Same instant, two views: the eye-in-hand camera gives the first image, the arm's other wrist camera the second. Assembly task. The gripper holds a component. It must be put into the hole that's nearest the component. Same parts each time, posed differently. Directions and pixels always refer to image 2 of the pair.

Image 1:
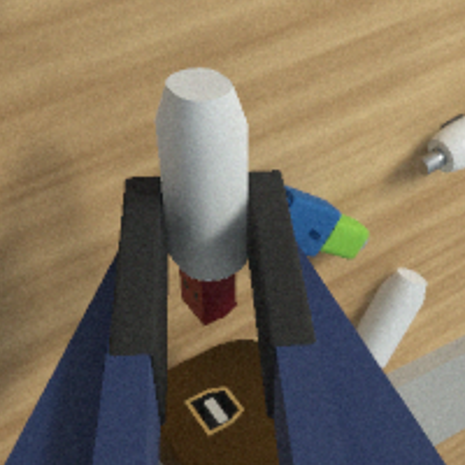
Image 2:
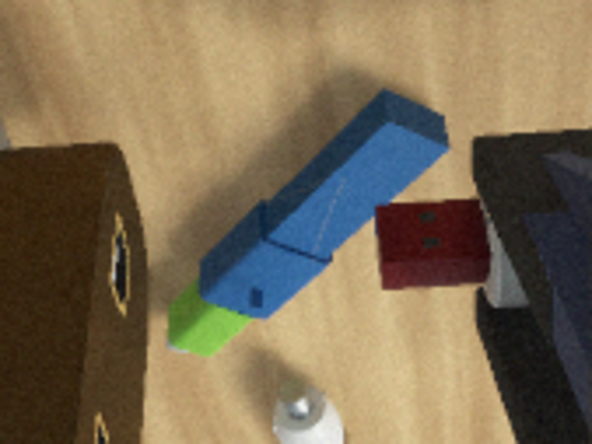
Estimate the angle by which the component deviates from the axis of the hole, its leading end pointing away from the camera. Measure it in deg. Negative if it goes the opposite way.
0
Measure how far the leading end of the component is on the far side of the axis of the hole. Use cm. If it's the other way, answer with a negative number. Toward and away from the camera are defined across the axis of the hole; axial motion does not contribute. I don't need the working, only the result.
0.00
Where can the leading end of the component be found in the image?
(378, 252)

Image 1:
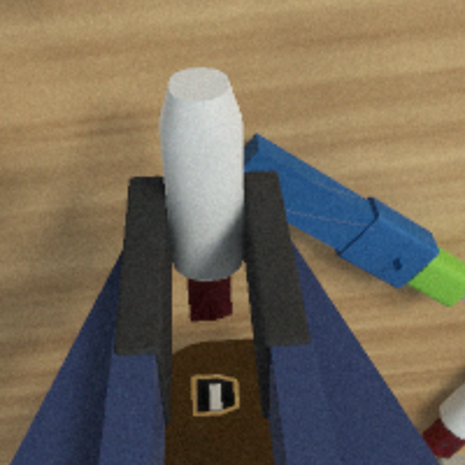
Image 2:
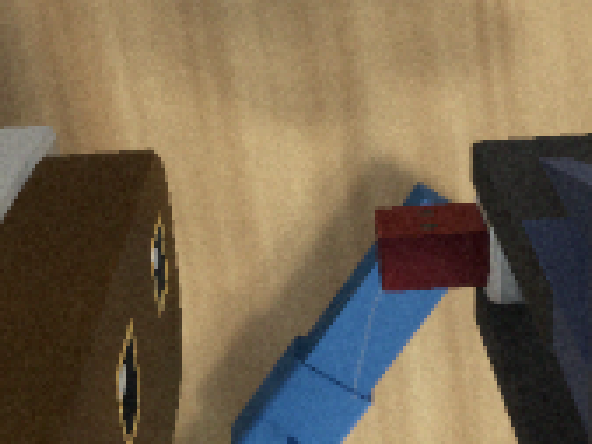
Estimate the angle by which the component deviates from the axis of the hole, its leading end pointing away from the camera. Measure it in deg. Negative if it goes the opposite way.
0
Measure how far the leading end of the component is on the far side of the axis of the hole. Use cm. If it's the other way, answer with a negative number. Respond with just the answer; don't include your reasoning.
0.00
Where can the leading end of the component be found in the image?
(378, 251)

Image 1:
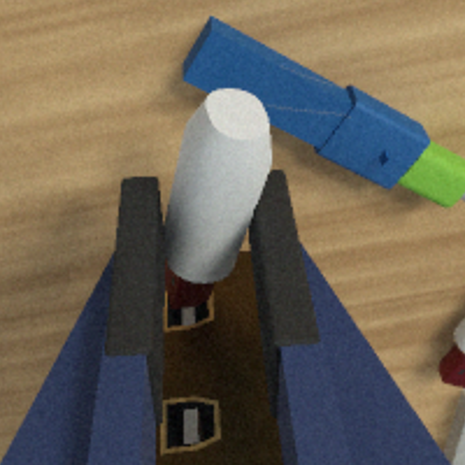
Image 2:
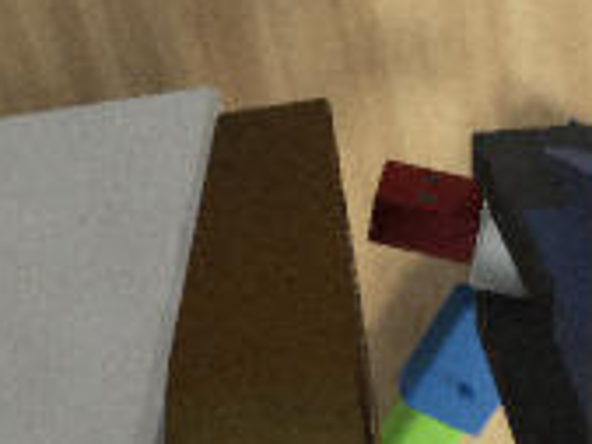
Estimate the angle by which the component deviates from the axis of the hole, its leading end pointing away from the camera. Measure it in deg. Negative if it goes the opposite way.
+5
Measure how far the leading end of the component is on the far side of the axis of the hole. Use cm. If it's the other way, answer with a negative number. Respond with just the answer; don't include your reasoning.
+0.14
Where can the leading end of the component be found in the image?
(375, 202)

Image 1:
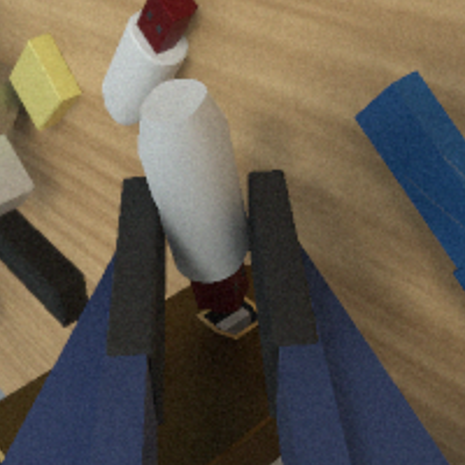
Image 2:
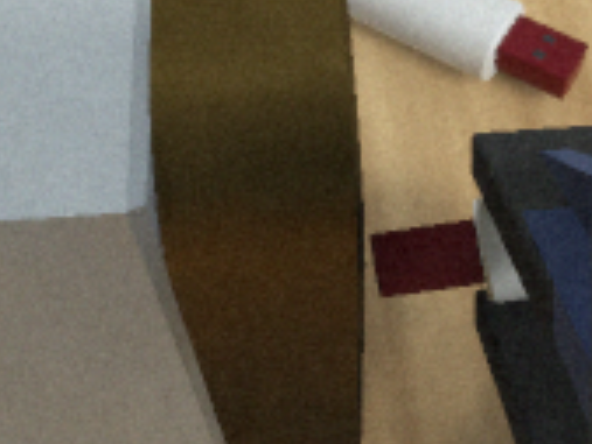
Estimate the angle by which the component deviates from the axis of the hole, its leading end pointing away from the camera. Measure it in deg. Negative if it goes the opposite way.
+10
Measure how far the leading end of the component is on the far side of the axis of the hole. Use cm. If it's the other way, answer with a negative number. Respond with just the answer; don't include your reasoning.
+0.06
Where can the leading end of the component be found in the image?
(377, 264)
